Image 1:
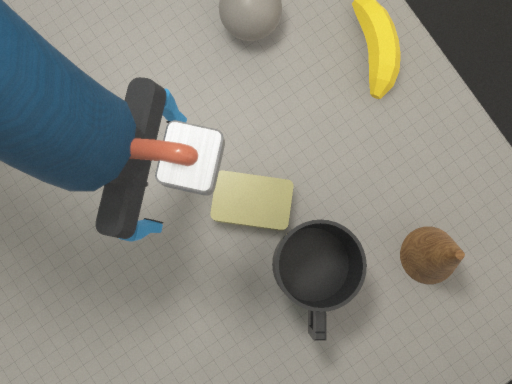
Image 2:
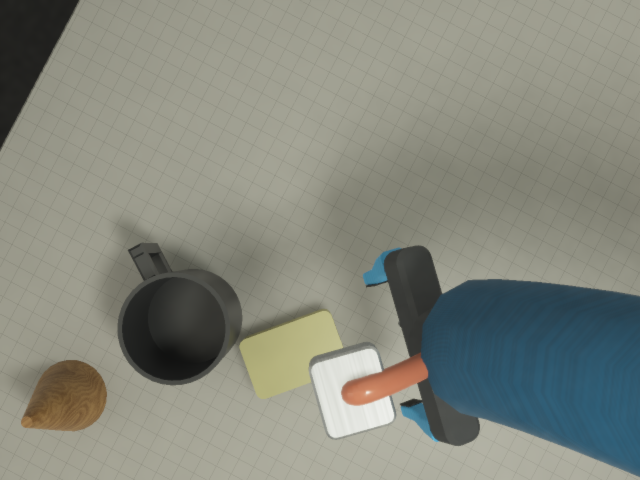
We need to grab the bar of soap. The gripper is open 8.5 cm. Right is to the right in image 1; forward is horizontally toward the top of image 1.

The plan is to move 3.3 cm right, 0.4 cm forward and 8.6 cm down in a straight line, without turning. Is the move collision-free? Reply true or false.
true
